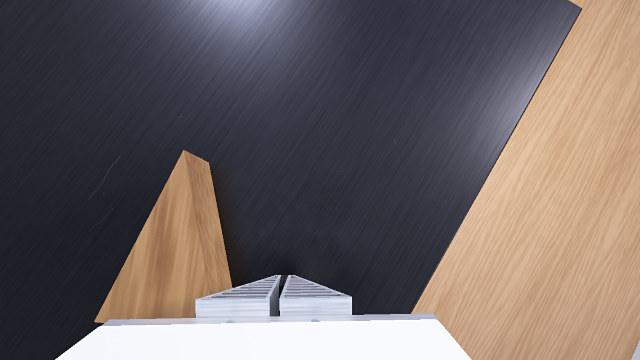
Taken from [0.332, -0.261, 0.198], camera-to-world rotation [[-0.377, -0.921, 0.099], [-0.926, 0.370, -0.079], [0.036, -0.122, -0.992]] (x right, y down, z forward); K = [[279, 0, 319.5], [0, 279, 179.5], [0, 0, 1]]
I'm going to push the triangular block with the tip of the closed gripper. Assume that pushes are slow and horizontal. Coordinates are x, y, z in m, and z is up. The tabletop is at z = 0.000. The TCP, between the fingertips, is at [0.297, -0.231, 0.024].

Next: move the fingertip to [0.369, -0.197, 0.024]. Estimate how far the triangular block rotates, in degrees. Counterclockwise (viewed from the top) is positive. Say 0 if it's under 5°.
22

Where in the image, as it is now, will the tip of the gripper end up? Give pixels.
[189, 197]
